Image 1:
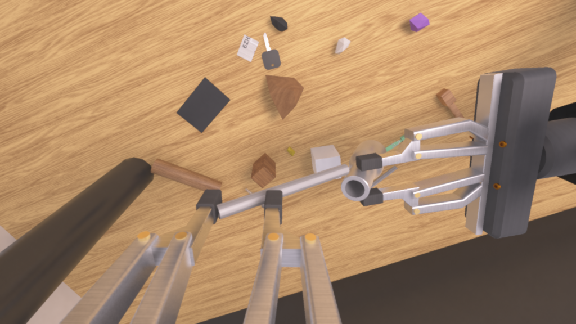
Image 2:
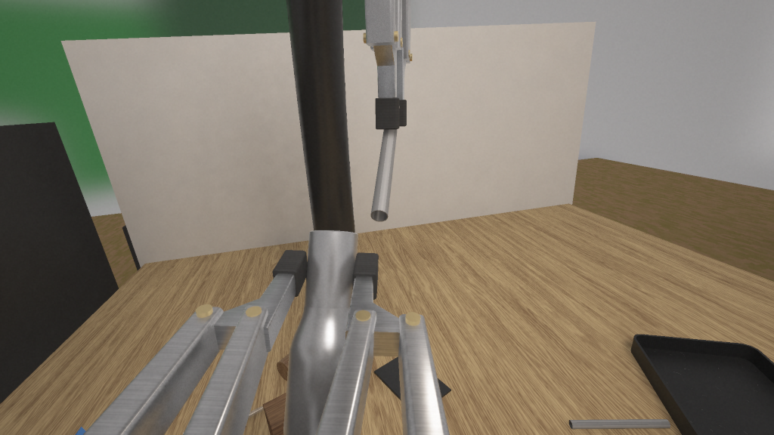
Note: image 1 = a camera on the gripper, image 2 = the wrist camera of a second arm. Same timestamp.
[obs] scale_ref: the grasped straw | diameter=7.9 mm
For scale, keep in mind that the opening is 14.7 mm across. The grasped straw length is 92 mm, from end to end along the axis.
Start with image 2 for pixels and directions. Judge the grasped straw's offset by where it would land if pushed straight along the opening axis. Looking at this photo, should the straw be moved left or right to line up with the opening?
It should be moved left.
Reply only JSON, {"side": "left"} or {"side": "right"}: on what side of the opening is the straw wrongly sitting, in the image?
{"side": "right"}
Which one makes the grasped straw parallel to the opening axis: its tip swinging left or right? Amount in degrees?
6° right
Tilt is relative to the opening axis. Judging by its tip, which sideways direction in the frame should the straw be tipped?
Right
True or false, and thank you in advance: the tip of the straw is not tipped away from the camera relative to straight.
True
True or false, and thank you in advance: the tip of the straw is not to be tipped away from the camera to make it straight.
False
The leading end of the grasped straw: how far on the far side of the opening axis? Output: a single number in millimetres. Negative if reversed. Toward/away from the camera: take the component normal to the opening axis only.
1.9
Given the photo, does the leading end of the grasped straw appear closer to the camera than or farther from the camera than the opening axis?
farther
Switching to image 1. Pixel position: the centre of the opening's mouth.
(354, 188)
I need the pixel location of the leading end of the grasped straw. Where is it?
(345, 169)
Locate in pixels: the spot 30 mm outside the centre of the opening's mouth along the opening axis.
(345, 209)
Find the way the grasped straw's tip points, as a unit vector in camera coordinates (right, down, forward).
[0.85, -0.23, 0.47]
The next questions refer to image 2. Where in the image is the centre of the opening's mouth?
(334, 232)
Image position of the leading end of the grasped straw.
(379, 216)
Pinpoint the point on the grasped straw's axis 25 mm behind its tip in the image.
(384, 178)
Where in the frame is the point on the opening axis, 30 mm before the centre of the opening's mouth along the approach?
(337, 166)
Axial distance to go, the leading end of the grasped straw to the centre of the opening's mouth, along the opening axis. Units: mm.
8.7 mm
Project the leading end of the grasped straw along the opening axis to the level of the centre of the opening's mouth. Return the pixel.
(378, 235)
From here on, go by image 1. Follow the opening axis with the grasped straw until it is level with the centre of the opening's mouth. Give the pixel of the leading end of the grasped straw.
(348, 164)
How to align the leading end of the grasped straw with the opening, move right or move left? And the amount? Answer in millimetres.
12.4 mm right
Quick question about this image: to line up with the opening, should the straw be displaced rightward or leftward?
It should be displaced rightward.
